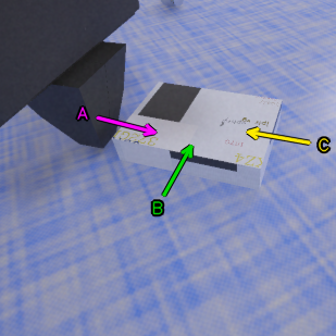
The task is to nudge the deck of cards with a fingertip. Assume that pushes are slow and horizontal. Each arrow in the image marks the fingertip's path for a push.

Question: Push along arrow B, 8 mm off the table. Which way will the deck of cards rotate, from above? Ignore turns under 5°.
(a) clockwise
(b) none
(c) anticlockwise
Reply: b

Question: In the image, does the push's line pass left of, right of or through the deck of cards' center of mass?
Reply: Through it
